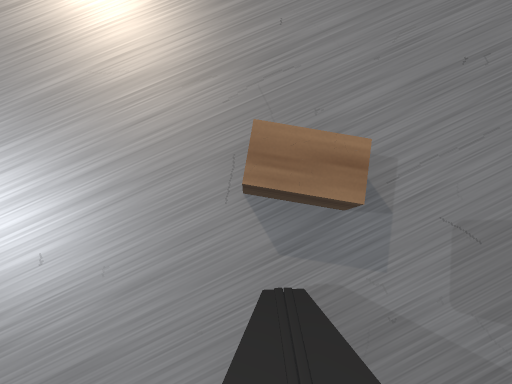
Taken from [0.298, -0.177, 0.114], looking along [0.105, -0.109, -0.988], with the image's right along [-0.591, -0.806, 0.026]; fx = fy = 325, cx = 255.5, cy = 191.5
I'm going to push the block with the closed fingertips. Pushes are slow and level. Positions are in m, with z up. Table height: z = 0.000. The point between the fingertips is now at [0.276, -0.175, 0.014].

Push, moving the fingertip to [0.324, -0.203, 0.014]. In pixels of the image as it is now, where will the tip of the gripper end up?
[262, 127]

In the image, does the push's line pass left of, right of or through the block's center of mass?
Left of it

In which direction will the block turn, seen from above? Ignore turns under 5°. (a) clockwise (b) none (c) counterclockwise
a

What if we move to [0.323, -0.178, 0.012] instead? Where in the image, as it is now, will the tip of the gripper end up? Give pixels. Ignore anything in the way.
[200, 174]

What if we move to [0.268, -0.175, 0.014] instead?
[298, 328]
